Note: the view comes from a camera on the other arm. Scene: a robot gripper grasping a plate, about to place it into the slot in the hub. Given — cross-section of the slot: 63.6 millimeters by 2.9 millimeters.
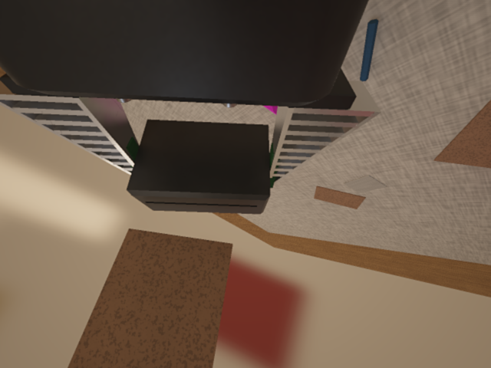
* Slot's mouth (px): (201, 204)
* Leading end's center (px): (180, 236)
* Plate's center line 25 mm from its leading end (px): (166, 283)
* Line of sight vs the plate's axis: 79°
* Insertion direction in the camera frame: [0.03, -0.91, 0.41]
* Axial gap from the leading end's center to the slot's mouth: 16.4 mm
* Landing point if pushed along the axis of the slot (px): (185, 209)
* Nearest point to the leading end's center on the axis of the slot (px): (197, 233)

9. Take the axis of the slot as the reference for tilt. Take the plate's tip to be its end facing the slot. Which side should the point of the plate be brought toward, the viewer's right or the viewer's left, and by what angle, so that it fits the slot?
The viewer's left, 8°

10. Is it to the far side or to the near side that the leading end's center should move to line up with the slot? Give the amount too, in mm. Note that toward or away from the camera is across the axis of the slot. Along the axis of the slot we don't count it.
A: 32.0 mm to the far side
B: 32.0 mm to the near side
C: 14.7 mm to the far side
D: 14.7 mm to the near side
D

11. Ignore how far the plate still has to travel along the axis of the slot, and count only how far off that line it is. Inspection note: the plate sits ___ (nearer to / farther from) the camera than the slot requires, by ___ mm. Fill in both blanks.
Farther from, 14.7 mm

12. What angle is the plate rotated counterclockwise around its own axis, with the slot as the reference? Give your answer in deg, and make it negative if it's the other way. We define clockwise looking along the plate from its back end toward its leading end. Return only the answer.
1

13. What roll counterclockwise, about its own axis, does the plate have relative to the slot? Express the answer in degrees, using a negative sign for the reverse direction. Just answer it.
1

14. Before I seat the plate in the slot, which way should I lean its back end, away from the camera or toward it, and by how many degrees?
Away from the camera, by 4 degrees.

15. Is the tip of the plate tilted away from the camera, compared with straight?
Yes
